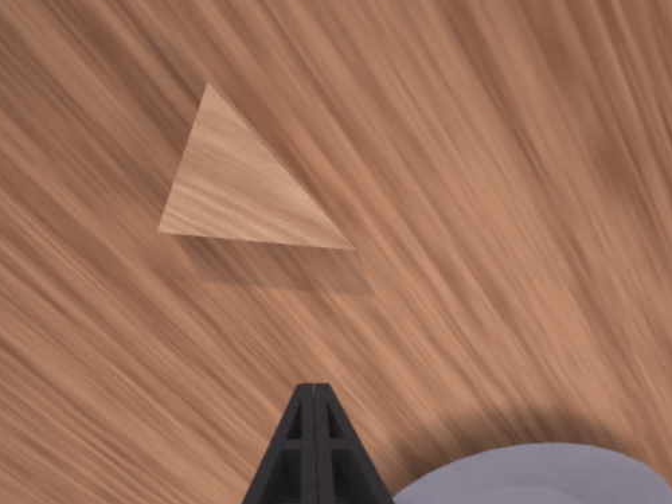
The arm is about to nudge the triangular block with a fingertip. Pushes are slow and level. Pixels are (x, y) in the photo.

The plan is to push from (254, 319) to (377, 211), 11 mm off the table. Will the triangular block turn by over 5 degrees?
Yes
